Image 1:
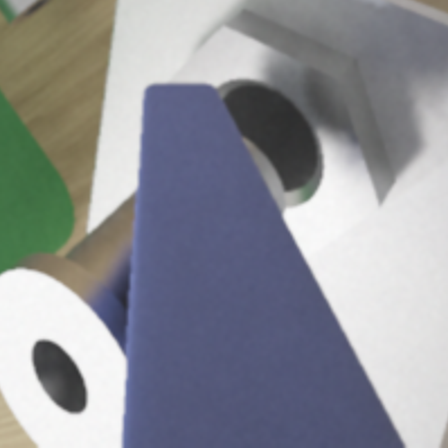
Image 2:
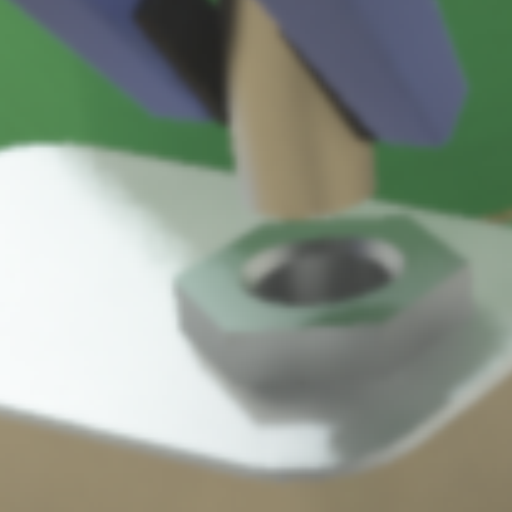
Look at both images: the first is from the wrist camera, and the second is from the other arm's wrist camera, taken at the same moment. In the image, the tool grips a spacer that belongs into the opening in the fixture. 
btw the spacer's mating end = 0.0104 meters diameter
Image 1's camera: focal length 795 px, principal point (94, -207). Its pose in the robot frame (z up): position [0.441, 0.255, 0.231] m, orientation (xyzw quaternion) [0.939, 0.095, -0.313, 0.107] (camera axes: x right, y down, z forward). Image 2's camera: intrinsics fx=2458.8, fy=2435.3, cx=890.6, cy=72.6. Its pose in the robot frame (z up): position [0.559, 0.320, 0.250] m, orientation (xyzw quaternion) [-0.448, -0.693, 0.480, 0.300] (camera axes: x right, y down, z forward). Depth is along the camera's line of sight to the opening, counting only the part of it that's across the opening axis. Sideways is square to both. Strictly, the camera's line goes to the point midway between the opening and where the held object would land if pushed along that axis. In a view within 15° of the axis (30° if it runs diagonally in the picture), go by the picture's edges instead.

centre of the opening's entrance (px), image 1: (260, 143)
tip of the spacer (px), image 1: (231, 185)
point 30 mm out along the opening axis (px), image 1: (62, 359)
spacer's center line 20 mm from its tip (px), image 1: (95, 335)
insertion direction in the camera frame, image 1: [0.61, -0.14, 0.78]
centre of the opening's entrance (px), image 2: (321, 270)
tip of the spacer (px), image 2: (308, 191)
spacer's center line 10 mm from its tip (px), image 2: (295, 73)
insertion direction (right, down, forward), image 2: [0.01, 0.93, 0.36]
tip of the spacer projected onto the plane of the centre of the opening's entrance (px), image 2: (317, 274)
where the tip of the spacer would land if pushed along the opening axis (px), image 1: (266, 145)
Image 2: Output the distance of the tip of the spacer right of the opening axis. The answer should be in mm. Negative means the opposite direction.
0
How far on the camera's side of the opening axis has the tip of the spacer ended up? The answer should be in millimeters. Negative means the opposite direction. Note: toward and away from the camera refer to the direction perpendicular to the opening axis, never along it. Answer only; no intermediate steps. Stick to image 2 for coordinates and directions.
1
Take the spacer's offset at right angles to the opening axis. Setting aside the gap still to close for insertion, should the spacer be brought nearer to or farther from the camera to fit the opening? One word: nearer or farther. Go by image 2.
farther
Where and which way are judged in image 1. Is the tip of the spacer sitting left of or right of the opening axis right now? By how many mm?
right, 1 mm
